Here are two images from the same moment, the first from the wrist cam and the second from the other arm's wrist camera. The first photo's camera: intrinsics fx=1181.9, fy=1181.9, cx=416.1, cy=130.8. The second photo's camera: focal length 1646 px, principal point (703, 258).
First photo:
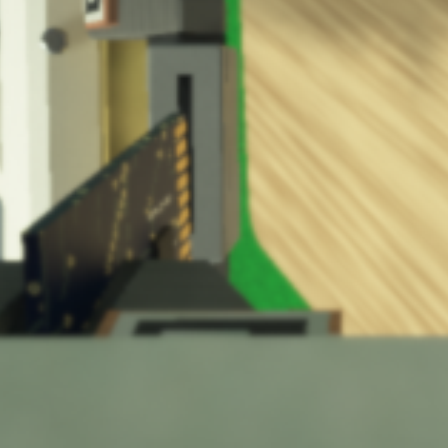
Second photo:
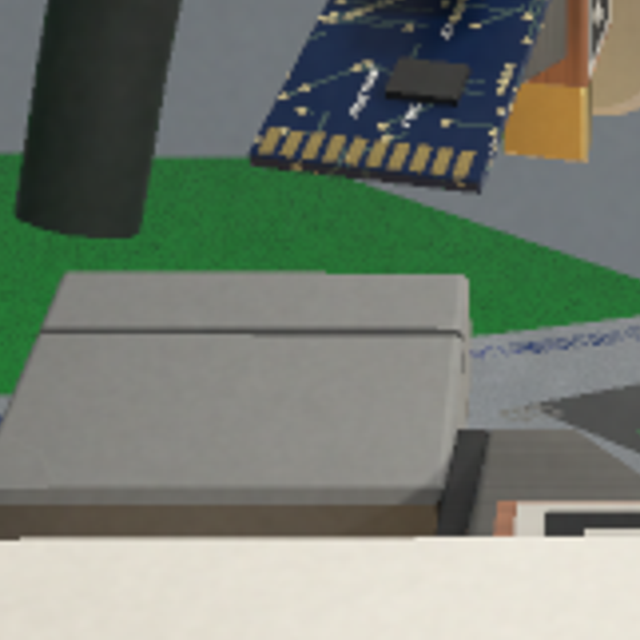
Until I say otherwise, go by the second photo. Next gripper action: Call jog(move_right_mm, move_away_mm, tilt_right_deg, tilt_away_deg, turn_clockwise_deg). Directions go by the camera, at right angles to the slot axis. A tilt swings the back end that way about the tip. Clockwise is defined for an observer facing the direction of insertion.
jog(-4.5, -1.8, -8, 11, -1)
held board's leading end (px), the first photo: (182, 203)
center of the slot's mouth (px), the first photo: (185, 154)
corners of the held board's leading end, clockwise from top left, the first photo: (171, 112), (185, 113), (192, 291), (179, 290)
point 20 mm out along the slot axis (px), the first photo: (163, 166)
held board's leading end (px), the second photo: (363, 175)
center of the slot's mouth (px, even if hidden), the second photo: (273, 322)
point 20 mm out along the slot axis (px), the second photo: (308, 178)
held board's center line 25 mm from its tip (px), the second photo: (434, 14)
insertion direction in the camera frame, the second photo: [0.06, 0.59, -0.80]
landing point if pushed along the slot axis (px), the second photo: (329, 351)
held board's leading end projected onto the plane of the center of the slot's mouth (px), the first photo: (207, 183)
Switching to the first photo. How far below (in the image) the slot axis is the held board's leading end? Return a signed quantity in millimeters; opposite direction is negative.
3.9
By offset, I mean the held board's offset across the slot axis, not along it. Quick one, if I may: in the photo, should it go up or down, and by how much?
Up, 3.9 mm
